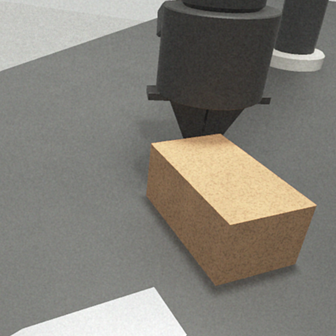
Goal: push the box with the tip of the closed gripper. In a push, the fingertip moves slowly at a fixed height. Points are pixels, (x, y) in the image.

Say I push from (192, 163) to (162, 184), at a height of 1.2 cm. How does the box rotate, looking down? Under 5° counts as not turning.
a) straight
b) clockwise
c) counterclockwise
c

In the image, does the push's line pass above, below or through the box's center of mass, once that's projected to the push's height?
Above it

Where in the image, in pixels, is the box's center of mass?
(218, 199)

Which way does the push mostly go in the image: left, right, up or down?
left
